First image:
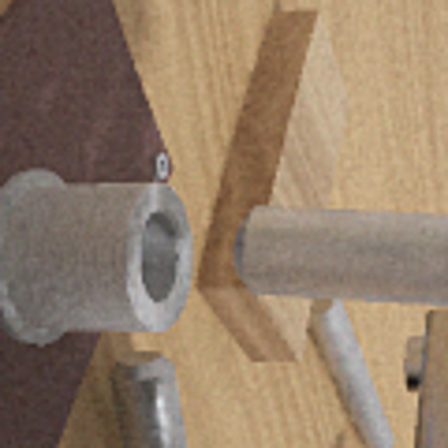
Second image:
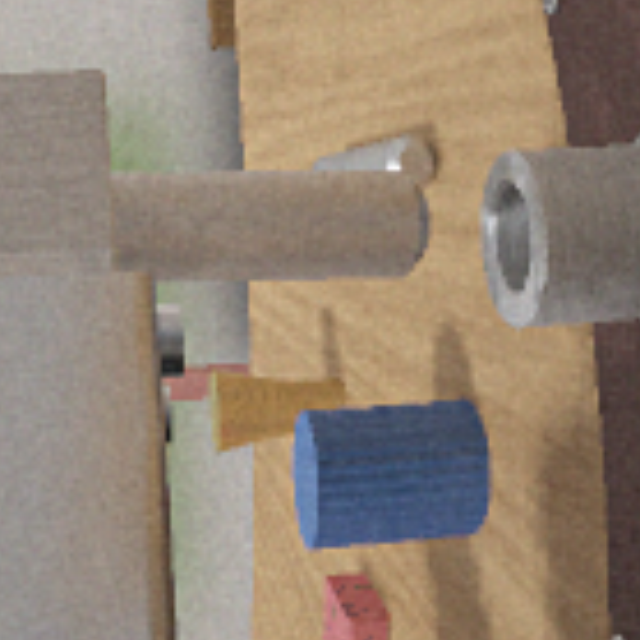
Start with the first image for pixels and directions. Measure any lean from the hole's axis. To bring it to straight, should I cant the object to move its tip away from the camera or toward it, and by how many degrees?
Tip away from the camera, 4°

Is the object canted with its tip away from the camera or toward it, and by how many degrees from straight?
Tip toward the camera, 4°

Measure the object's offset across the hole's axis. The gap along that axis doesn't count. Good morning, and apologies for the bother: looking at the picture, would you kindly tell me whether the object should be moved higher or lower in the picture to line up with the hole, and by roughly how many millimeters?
Lower, by 0.9 mm

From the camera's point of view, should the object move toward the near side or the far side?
Toward the near side.

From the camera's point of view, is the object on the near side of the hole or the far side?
The far side.

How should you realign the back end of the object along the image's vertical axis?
Tilt it up

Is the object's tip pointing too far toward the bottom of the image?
No

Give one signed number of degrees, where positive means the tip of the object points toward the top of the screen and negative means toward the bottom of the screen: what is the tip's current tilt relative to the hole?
3
